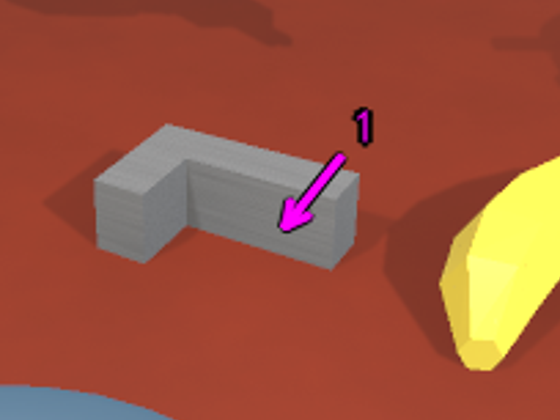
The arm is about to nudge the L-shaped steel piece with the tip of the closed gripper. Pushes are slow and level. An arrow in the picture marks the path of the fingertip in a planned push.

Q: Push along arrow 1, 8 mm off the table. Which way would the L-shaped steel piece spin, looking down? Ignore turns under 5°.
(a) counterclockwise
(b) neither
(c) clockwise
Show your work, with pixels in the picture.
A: The push goes from [340, 157] to [285, 226].
In the picture, it goes mostly down.
The center of mass is at [216, 196]. Projected to the push's height, it's at [216, 209].
The push's line passes right of the center of mass.
Pushing down, right of the center of mass, turns it clockwise.
Answer: c
